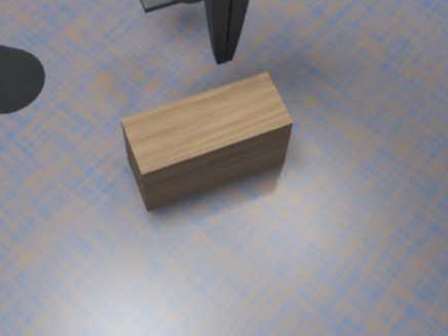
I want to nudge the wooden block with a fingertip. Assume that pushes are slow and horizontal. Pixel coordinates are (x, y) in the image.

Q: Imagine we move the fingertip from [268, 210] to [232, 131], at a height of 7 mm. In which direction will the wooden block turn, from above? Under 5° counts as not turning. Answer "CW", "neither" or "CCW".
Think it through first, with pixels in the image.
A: In the image, it goes mostly up.
The center of mass is at [206, 142]. Projected to the push's height, it's at [206, 157].
The push's line passes right of the center of mass.
Pushing up, right of the center of mass, turns it counterclockwise.
Answer: CCW
